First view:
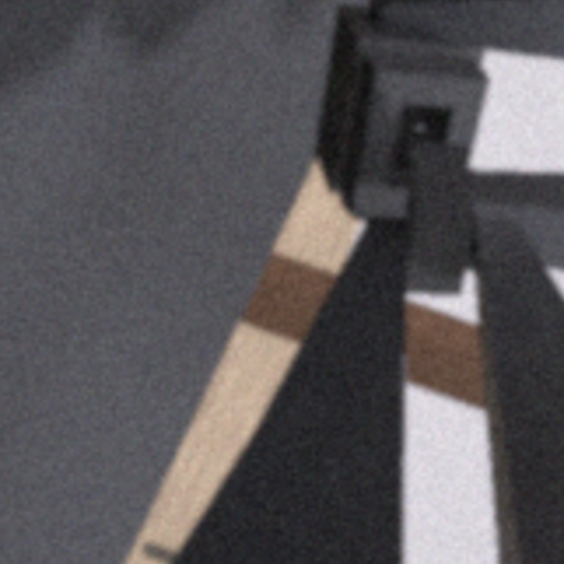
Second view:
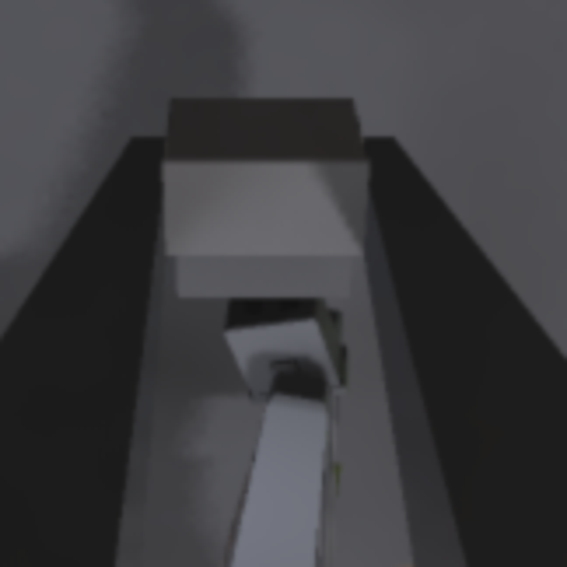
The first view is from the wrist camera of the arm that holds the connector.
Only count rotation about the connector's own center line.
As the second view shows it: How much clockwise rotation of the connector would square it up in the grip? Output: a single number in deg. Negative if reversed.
4.7

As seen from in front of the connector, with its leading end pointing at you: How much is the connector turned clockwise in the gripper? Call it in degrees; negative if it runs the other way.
-4.7

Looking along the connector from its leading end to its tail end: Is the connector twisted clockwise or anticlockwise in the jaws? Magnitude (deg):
4.7° anticlockwise
